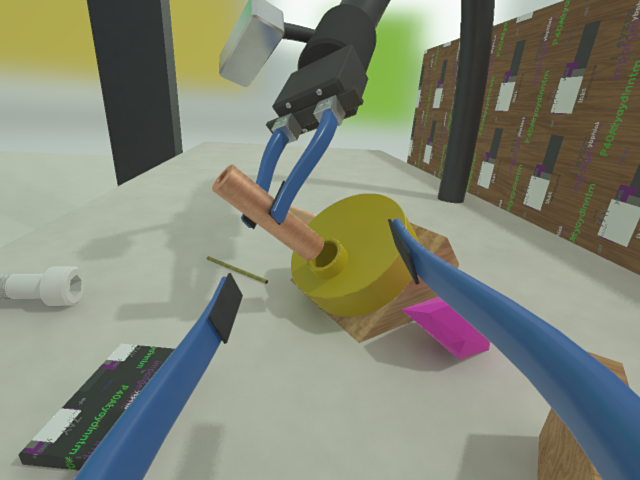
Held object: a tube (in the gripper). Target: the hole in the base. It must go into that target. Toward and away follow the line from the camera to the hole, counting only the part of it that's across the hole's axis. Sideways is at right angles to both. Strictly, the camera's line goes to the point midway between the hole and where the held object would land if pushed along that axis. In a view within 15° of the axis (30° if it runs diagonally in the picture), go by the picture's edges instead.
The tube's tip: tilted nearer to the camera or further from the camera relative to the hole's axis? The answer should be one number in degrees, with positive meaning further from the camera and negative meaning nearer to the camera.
-8.4

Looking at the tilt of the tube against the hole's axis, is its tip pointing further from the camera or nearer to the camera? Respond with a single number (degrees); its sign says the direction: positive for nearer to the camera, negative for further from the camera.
8.4

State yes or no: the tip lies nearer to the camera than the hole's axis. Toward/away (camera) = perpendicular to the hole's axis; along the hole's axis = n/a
No

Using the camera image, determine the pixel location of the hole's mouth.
[323, 254]

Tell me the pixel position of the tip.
[313, 248]

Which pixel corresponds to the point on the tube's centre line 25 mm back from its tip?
[291, 231]

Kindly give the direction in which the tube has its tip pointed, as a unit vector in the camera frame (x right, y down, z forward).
[0.67, 0.54, 0.51]

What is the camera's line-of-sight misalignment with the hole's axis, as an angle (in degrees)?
48.8

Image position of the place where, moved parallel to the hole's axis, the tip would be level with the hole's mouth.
[316, 252]

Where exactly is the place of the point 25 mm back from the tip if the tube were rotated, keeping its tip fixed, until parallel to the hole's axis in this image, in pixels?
[296, 229]
